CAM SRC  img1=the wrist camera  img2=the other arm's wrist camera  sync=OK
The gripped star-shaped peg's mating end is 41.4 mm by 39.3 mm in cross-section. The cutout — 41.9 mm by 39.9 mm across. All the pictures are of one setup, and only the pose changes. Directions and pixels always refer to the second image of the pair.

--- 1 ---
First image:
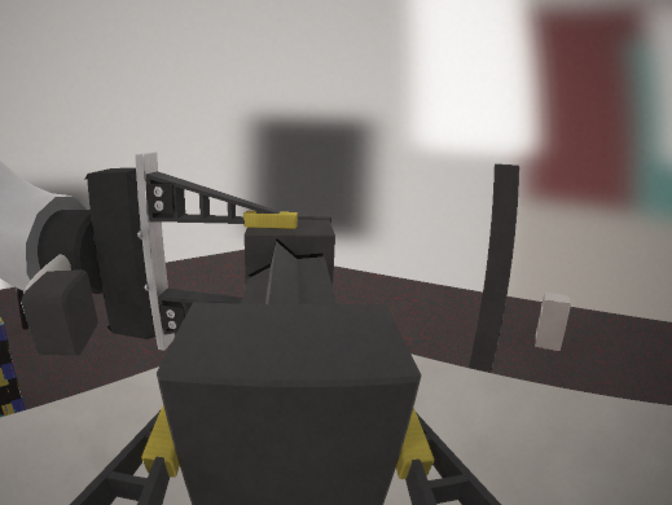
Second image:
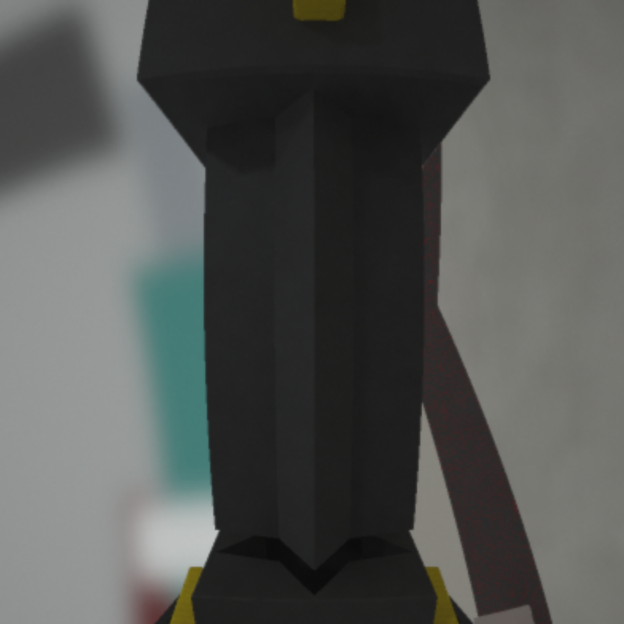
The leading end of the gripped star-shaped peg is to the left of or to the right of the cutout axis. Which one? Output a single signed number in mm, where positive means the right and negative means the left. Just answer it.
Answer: 0.0

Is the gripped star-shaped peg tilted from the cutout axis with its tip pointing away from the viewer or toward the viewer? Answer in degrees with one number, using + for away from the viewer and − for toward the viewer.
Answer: 0

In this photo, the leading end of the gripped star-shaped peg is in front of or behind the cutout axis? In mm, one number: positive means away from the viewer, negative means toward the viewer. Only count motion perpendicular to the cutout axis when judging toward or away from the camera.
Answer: 0.0
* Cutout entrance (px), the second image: (314, 539)
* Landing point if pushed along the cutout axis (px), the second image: (314, 539)
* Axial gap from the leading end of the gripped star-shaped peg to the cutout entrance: 5.4 mm

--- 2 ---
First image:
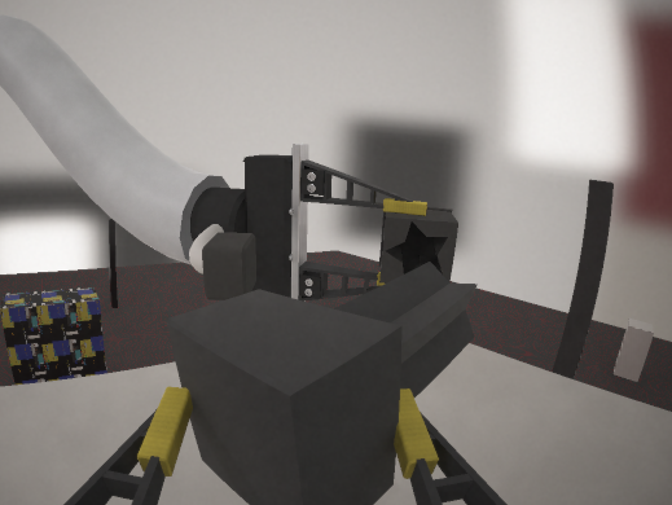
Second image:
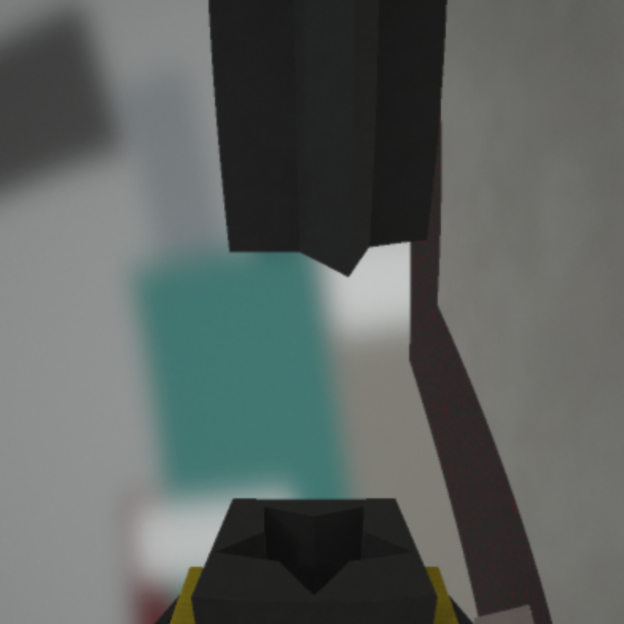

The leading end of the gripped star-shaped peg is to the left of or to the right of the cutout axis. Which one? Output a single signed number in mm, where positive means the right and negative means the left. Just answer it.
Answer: +2.4

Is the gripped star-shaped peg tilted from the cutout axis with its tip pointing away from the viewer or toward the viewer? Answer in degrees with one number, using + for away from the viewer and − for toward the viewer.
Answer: +33

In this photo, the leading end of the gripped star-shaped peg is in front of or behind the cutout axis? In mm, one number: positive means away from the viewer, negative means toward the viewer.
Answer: +7.3
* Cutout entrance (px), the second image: (314, 539)
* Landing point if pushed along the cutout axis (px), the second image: (324, 525)
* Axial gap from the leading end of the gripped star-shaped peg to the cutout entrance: 67.0 mm

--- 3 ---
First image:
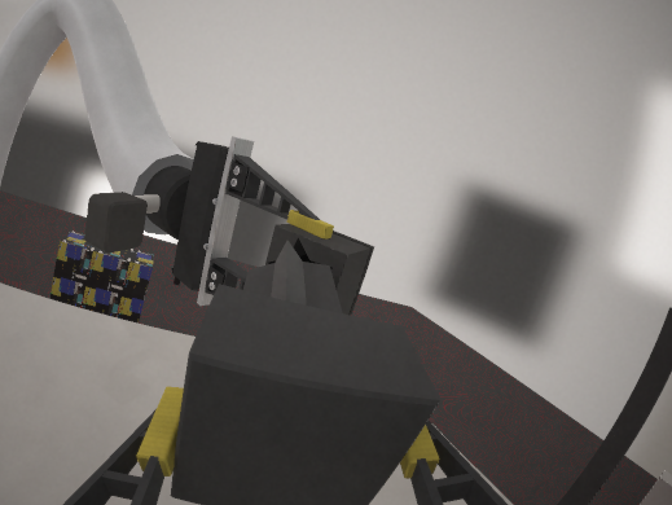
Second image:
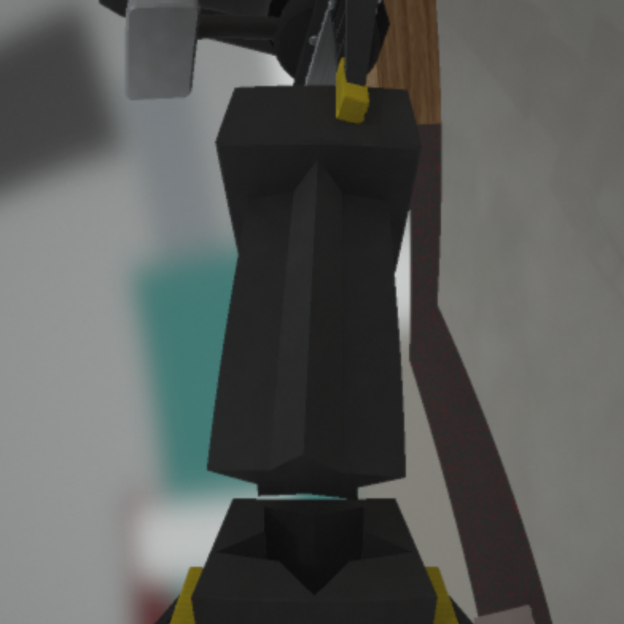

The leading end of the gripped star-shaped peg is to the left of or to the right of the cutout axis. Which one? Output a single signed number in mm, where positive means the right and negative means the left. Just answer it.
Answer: -1.7

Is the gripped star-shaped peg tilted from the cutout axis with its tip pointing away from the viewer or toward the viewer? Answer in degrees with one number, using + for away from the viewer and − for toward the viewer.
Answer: -34

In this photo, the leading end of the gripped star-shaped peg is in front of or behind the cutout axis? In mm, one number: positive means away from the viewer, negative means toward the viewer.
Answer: +2.2
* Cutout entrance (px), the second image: (314, 539)
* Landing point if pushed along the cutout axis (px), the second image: (306, 534)
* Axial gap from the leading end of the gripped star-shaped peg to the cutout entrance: 12.9 mm
